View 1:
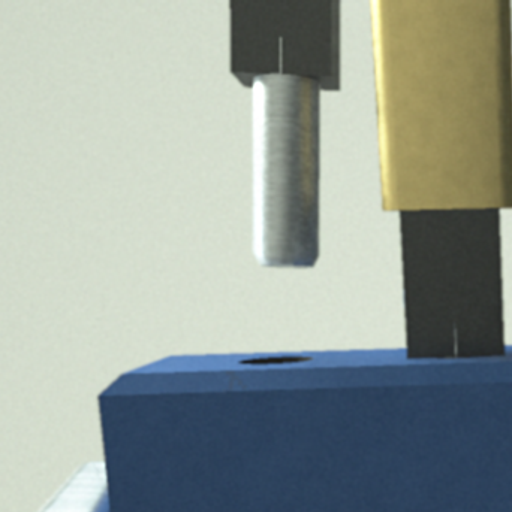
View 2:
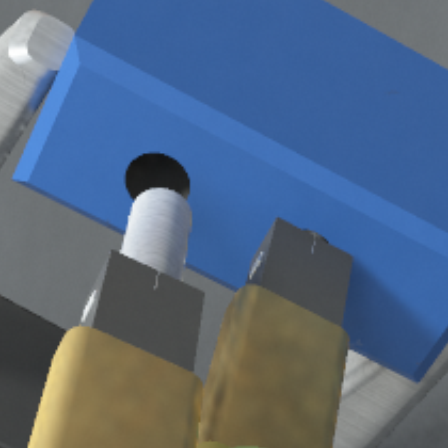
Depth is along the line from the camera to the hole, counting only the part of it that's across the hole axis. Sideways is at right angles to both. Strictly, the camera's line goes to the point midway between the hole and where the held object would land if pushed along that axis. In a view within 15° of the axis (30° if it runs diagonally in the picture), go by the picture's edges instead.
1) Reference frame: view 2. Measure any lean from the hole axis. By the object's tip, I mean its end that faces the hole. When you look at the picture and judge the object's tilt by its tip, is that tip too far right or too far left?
The tip is too far left.
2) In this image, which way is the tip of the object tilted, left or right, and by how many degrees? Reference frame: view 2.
Left, 4 degrees
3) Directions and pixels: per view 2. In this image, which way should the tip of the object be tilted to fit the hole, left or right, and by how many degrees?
Right, 4 degrees
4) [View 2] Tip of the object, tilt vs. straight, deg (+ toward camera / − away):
-5°
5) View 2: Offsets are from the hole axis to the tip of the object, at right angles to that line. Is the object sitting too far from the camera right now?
No
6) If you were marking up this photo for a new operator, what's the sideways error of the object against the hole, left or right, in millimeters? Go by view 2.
Right, 1.3 mm
